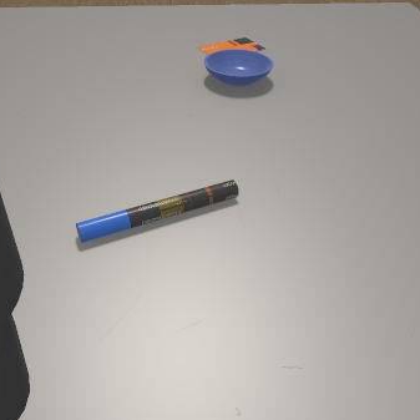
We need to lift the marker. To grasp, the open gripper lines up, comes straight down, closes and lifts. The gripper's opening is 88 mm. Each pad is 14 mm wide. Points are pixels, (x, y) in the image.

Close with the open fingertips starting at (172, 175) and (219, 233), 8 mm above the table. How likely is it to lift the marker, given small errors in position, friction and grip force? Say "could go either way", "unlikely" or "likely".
likely
